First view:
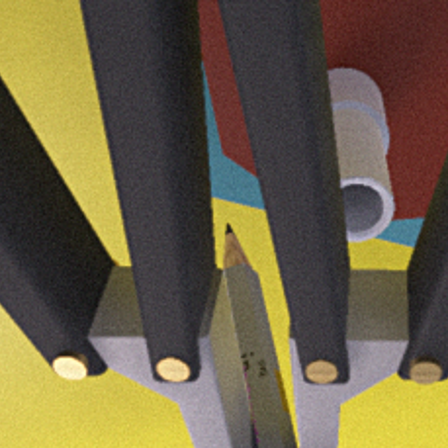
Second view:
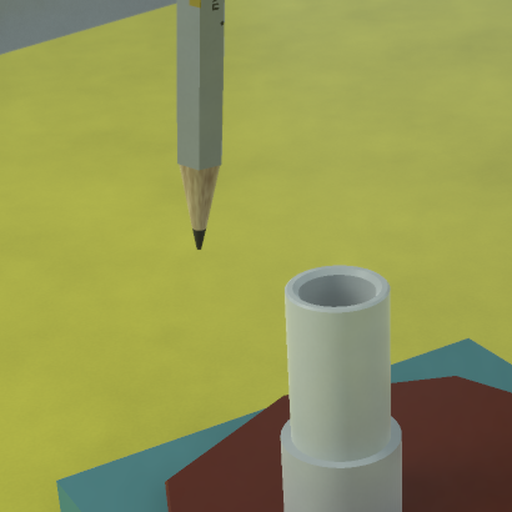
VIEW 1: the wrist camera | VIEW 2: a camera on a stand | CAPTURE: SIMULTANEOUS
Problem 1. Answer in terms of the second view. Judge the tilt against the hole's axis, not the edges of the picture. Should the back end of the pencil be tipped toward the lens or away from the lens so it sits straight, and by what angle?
Away from the lens, 8°

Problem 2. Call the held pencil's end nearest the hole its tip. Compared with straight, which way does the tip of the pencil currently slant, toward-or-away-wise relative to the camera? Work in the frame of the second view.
Away from the camera

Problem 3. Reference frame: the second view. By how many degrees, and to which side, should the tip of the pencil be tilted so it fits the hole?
5° to the right

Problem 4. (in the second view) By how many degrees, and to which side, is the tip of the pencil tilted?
5° to the left

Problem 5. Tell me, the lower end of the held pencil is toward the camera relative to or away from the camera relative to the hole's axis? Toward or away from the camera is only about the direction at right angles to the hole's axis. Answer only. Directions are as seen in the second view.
Away

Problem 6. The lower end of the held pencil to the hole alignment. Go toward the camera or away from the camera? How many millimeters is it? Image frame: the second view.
19 mm toward

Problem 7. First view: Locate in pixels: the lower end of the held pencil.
(227, 224)

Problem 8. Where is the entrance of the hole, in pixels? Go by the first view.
(356, 211)

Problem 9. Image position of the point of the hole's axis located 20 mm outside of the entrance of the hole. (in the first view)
(363, 263)

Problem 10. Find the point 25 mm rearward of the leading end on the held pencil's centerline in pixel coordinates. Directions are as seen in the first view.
(242, 295)

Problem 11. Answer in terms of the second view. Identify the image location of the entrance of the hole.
(337, 286)

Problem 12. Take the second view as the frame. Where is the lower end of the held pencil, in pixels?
(199, 248)

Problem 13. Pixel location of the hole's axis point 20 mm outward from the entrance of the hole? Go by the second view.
(334, 181)

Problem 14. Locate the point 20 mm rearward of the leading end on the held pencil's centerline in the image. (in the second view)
(199, 155)

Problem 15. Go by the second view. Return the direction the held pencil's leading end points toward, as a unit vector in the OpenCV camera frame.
[-0.05, 0.83, 0.55]

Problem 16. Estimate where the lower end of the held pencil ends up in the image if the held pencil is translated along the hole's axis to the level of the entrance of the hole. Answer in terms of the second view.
(199, 249)

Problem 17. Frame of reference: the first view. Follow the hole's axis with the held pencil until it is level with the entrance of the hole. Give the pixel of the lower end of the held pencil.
(227, 224)

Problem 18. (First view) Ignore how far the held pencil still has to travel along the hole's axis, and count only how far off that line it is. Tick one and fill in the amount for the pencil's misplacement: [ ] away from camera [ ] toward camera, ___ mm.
Away from camera, 3 mm

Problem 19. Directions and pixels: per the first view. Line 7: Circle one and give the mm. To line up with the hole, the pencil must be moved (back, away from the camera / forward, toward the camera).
Forward, toward the camera, 3 mm

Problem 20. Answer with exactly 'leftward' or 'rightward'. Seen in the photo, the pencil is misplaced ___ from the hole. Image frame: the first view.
leftward

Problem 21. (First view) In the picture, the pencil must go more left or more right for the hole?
More right
